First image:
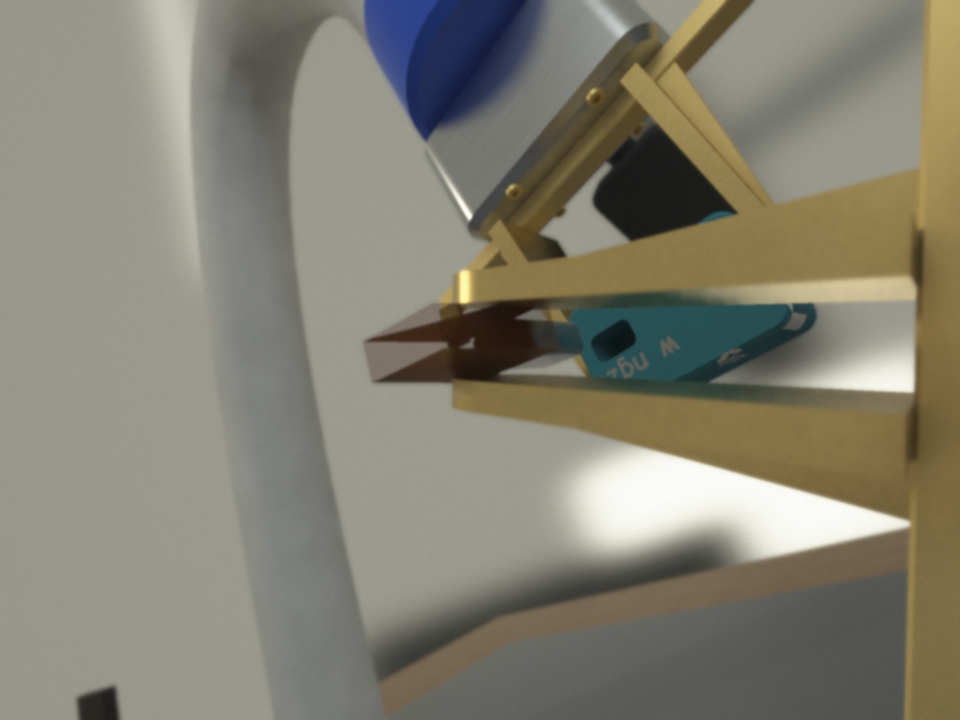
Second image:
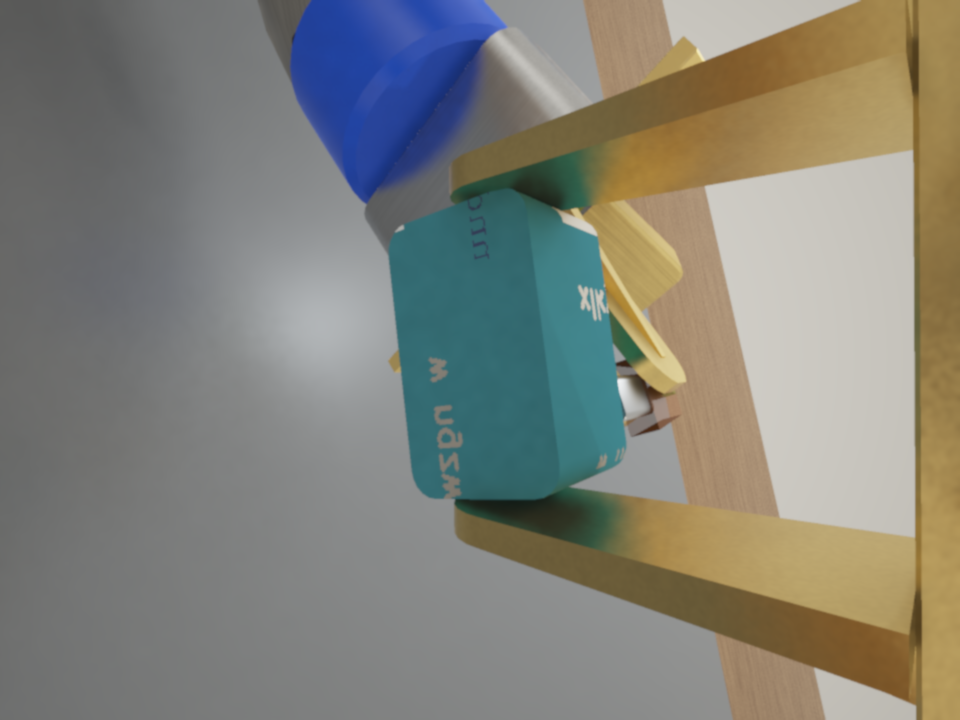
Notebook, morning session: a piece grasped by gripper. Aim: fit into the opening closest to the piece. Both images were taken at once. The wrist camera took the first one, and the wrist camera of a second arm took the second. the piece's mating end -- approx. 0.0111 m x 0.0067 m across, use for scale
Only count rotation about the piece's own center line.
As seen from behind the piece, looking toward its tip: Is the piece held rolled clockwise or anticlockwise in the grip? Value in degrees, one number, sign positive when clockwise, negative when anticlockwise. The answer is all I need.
-20
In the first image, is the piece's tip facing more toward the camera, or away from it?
Away
